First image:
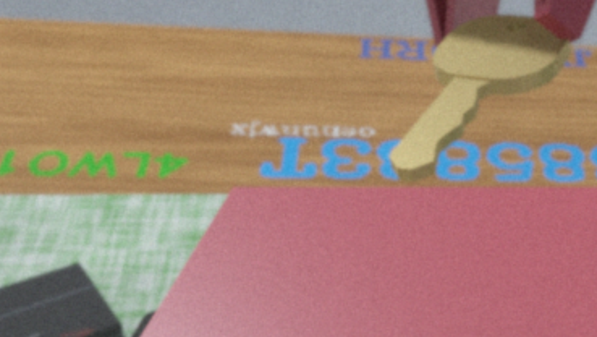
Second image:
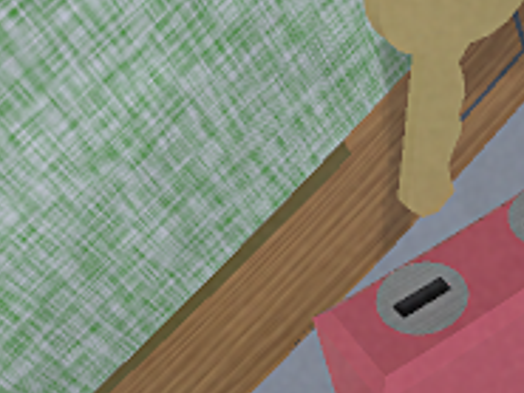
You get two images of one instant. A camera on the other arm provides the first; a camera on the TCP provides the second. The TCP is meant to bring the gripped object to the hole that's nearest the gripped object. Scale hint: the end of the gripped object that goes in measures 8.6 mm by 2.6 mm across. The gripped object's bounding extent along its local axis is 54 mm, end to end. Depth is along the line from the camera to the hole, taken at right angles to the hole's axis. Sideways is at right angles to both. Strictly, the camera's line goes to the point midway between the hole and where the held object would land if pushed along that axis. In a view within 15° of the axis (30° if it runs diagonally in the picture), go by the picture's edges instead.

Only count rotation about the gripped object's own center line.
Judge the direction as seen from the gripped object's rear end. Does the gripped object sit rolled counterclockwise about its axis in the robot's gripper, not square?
yes
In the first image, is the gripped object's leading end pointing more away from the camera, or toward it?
toward
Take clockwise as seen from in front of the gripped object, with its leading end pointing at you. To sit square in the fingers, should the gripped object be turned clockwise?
no
